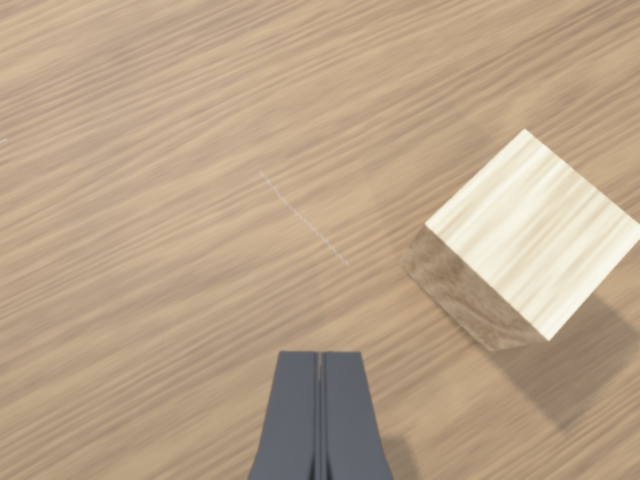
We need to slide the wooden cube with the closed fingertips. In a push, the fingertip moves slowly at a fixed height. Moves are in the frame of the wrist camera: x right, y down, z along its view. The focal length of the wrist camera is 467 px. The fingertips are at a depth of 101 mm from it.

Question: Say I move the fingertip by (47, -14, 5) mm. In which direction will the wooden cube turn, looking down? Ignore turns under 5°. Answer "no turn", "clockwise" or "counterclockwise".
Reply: counterclockwise

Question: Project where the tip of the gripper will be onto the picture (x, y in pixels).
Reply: (526, 308)

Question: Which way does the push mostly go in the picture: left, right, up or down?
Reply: right

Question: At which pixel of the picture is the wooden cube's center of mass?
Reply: (504, 248)
